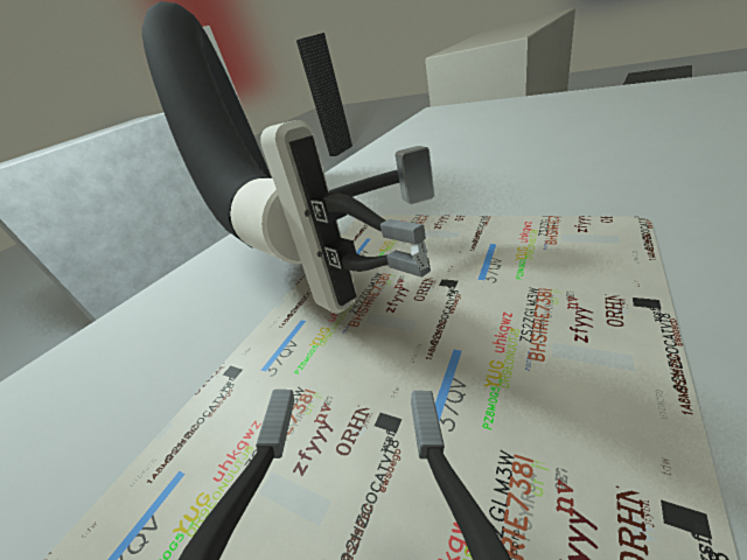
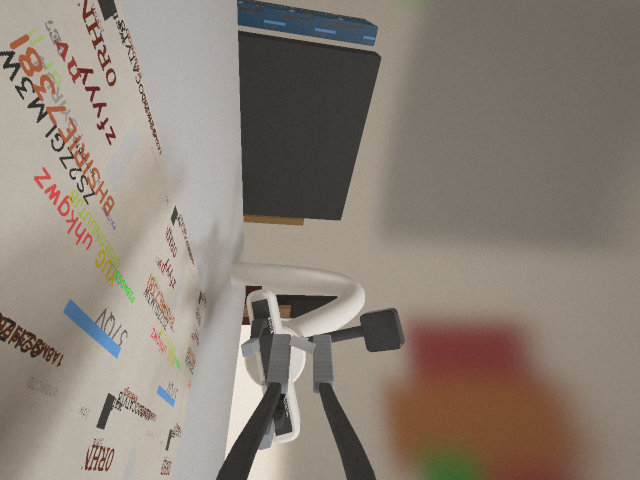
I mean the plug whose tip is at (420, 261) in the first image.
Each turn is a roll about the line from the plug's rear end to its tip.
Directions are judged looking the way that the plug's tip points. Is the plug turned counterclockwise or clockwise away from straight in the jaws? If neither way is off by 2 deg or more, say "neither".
clockwise

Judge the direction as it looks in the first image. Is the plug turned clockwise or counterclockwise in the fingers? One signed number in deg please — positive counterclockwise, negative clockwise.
21
